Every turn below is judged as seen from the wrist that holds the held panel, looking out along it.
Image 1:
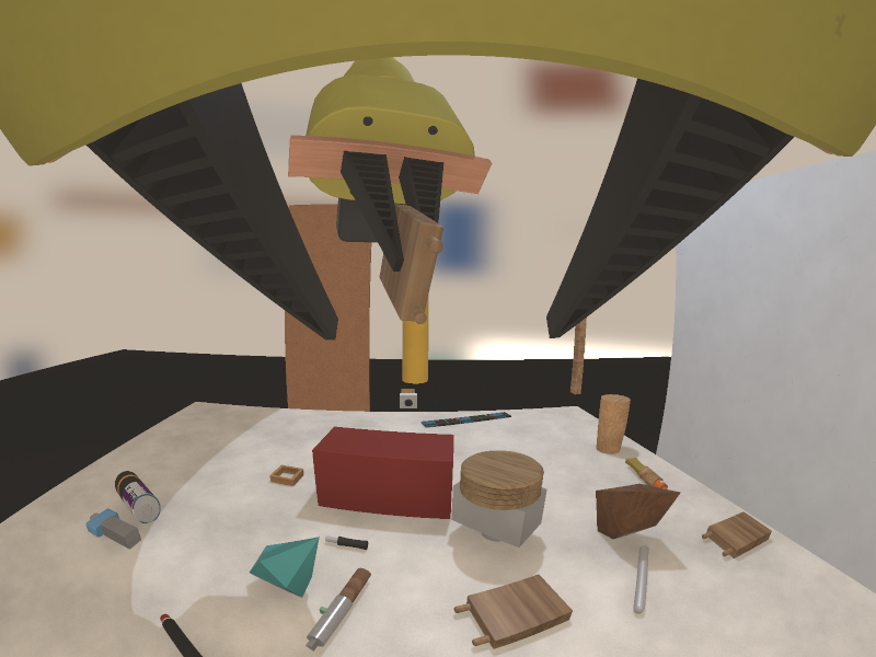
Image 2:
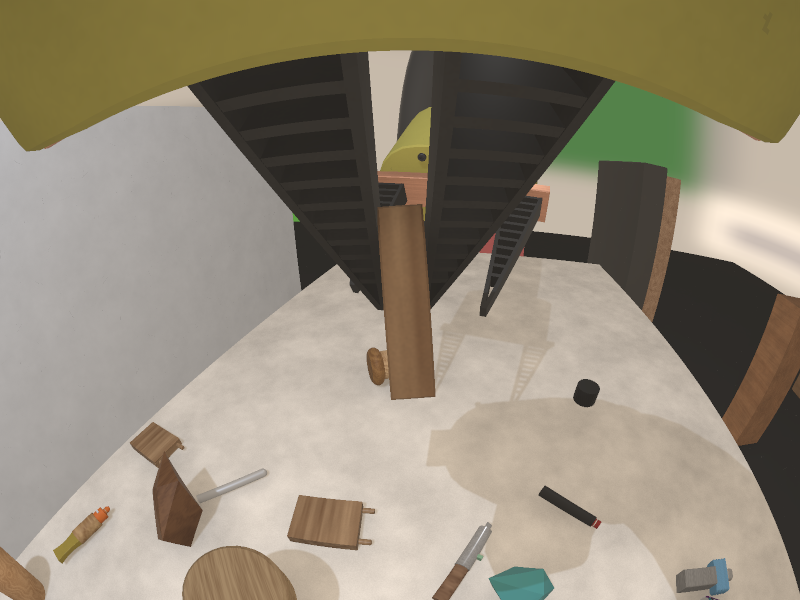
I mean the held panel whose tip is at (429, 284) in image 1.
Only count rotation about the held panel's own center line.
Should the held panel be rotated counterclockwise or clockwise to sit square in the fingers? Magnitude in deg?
4° clockwise

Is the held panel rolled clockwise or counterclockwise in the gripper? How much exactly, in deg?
4° counterclockwise
